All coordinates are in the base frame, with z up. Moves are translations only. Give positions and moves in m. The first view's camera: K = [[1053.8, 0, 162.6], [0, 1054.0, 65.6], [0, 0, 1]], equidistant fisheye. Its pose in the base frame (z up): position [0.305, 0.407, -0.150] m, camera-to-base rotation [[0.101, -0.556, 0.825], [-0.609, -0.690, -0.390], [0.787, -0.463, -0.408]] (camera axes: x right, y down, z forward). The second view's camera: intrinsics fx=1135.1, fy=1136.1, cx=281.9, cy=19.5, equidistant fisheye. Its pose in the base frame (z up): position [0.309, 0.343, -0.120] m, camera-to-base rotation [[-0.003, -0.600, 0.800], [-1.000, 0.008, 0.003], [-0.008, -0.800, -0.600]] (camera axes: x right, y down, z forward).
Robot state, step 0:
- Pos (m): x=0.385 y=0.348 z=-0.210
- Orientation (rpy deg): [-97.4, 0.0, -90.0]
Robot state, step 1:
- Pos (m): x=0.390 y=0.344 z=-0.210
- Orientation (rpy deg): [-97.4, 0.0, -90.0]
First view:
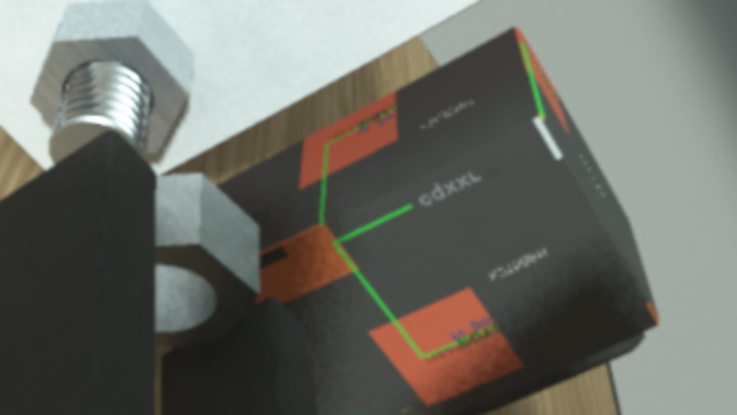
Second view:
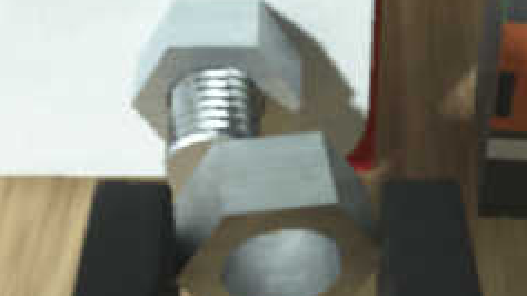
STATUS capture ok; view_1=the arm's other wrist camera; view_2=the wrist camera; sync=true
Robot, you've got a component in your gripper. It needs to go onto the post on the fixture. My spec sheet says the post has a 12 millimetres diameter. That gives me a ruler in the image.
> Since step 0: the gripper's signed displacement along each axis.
x=0.005 y=-0.004 z=0.000
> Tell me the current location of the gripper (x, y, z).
x=0.390 y=0.344 z=-0.210
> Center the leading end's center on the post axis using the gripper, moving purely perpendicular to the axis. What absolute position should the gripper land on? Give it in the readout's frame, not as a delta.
x=0.390 y=0.351 z=-0.217
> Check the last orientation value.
[-97.4, 0.0, -90.0]
